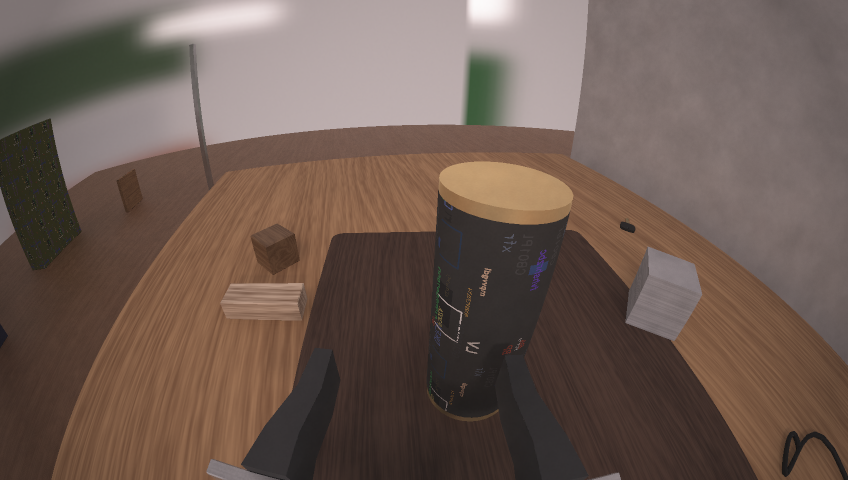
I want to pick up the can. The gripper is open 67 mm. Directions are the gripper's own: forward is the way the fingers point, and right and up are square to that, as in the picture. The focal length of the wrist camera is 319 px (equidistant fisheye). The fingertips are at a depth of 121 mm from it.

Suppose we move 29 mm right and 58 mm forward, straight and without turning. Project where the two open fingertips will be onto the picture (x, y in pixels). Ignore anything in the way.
(412, 283) and (532, 286)

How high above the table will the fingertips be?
67 mm

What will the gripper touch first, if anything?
The can
